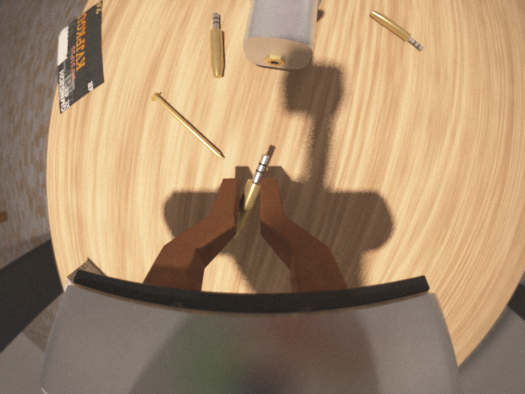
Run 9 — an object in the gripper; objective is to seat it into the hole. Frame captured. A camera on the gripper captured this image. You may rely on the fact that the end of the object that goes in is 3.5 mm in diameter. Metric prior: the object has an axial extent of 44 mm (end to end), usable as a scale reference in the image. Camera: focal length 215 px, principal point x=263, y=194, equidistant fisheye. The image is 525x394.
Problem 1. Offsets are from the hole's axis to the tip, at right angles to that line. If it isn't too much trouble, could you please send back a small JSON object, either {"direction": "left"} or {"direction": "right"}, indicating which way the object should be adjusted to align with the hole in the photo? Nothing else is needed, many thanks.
{"direction": "left"}
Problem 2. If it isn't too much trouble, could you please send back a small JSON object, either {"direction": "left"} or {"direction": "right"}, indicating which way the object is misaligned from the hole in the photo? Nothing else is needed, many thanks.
{"direction": "right"}
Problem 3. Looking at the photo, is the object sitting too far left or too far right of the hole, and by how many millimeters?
Too far right, 1.9 mm
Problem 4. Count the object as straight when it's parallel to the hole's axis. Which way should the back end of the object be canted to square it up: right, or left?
It should be canted right.
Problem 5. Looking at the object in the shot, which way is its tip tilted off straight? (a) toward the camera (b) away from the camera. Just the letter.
a
